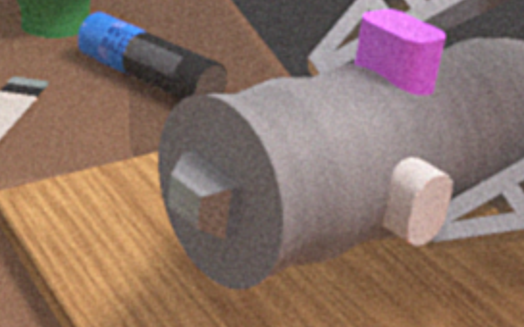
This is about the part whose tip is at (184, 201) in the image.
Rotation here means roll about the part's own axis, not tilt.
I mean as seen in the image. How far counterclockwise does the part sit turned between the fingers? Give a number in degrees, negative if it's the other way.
28
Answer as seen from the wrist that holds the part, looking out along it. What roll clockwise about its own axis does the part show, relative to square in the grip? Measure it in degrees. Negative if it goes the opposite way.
28
